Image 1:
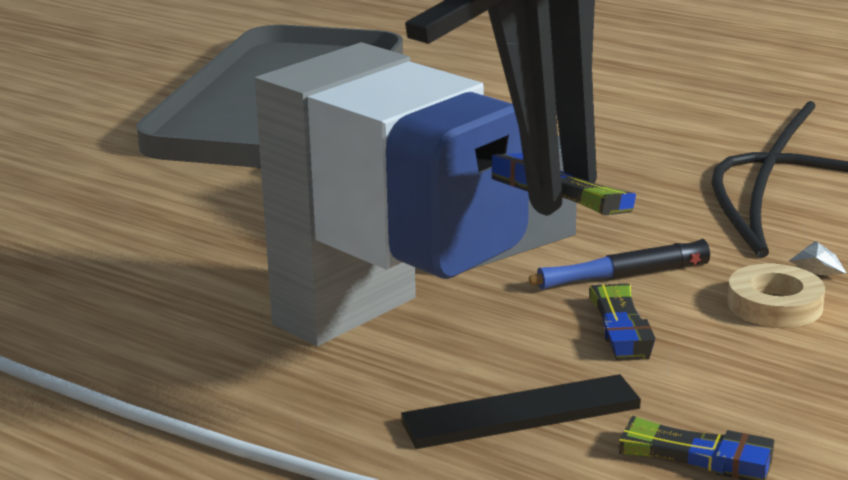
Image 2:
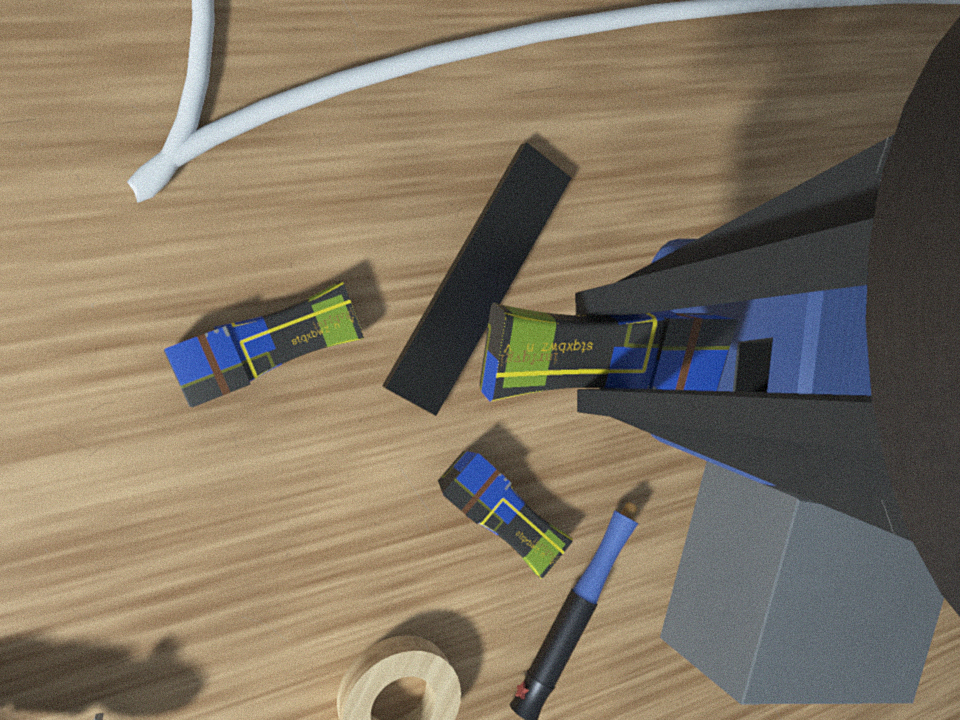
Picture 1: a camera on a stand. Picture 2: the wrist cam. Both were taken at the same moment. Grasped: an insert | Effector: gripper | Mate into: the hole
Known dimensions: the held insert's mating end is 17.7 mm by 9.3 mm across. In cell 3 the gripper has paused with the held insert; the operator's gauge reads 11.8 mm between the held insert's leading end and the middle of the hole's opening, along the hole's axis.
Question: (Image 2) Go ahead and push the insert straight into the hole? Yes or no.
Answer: No. Turn the insert 15° counterclockwise, as seen from its rear end. Shift the insert 6.0 mm toward the bottom of the picture and 1.8 mm to the far side. Then guide it straight in.
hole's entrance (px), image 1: (492, 154)
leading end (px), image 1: (504, 165)
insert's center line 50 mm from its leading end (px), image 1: (614, 202)
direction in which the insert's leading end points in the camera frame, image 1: [-0.72, -0.29, 0.63]
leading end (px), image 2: (713, 350)
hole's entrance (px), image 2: (750, 377)
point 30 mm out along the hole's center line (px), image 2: (638, 380)
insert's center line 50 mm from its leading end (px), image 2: (501, 352)
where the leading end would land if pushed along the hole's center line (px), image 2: (756, 350)
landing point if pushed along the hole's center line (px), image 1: (480, 157)
